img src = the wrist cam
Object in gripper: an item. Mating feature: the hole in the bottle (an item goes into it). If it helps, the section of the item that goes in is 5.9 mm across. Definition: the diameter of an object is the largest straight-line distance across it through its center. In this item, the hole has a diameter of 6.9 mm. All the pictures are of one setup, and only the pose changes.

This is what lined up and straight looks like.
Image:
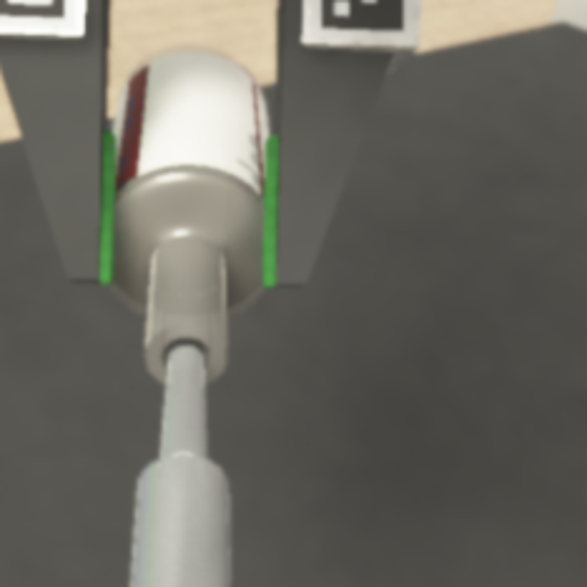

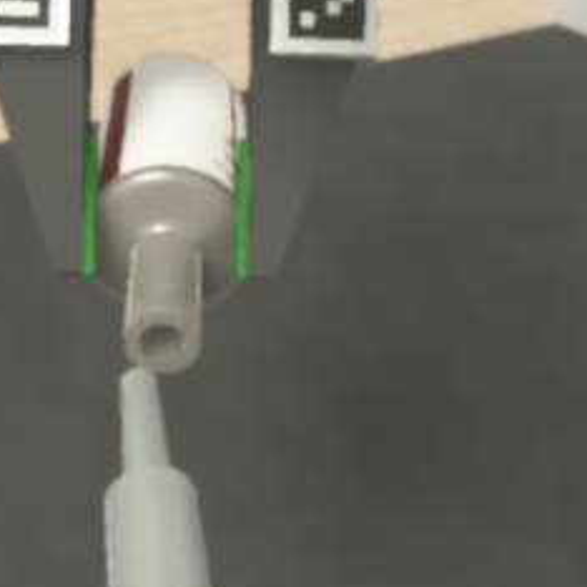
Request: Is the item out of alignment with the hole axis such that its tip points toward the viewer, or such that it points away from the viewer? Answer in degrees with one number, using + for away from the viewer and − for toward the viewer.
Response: 5
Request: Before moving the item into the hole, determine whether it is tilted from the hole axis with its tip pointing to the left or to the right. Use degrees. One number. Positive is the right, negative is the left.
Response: -6
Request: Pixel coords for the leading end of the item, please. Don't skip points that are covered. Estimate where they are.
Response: [138, 382]
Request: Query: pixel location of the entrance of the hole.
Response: [162, 343]
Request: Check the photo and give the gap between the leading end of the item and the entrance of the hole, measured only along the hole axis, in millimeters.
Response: 12.3

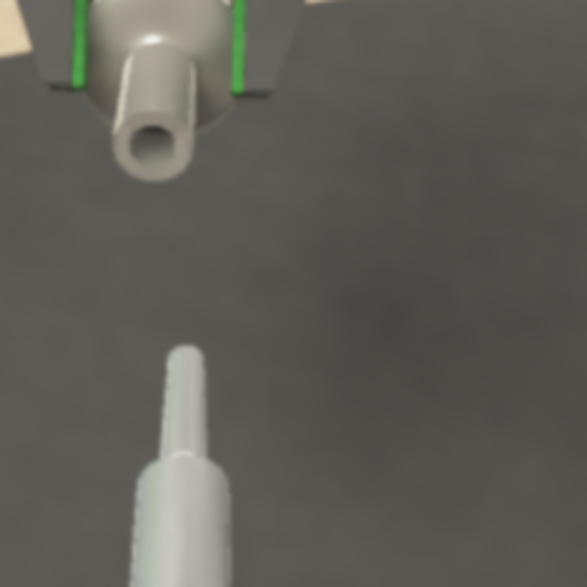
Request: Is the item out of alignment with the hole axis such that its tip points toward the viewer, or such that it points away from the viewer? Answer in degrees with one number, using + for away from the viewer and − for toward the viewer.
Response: 2
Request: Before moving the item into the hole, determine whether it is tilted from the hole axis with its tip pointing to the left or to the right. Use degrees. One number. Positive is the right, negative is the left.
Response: 0
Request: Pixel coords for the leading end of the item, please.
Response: [186, 359]
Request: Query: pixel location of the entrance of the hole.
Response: [152, 146]
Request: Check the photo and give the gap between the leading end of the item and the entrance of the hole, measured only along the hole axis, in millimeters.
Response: 22.9

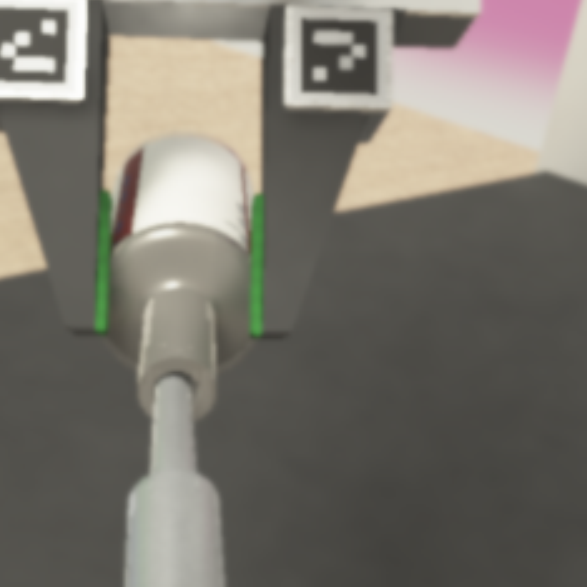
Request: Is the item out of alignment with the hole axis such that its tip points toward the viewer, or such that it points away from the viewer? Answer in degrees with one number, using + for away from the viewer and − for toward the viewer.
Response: -2
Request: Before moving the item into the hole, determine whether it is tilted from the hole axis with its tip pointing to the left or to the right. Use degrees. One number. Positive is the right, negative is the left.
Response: -2
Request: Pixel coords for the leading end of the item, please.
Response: [172, 391]
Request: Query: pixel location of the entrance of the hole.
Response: [176, 391]
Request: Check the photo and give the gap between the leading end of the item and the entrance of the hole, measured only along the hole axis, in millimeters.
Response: 5.0

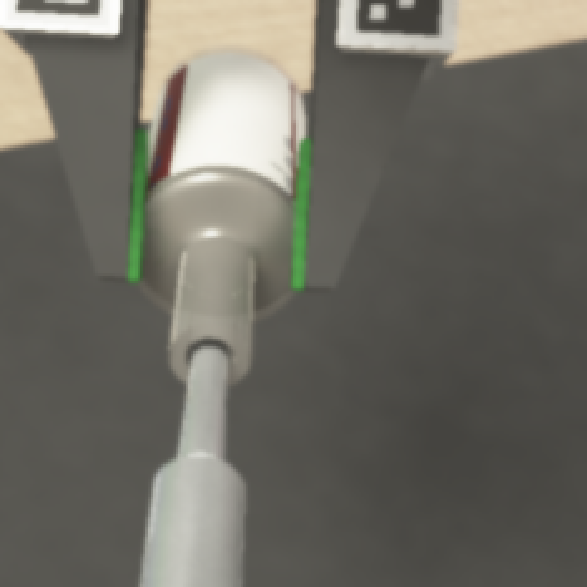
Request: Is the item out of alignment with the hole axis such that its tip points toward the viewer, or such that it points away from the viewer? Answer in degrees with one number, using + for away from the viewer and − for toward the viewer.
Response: 0
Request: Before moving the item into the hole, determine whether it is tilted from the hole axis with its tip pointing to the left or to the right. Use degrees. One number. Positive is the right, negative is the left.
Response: 0
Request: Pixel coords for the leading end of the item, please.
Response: [209, 360]
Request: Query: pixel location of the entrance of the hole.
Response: [210, 357]
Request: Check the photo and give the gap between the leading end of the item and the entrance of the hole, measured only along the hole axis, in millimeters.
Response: 0.2

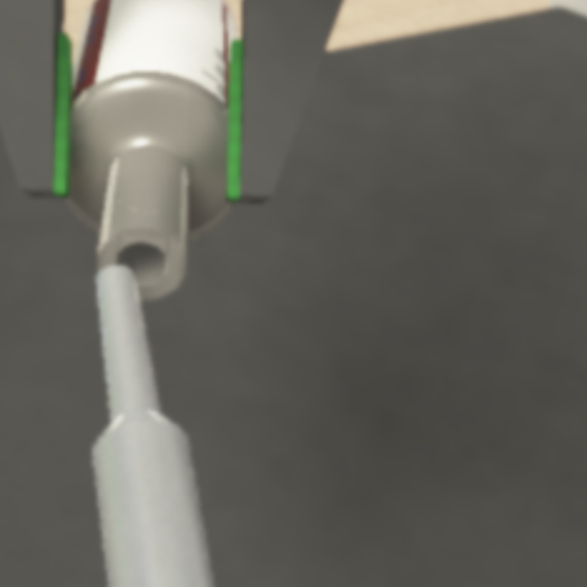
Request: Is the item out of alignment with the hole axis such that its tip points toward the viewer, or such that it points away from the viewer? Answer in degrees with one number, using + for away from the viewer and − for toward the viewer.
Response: -17
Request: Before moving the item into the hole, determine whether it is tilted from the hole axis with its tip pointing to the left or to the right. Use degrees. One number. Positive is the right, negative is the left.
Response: -11
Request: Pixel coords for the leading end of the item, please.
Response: [115, 277]
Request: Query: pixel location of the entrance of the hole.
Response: [141, 264]
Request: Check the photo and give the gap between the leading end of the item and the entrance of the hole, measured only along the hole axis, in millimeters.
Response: 3.3
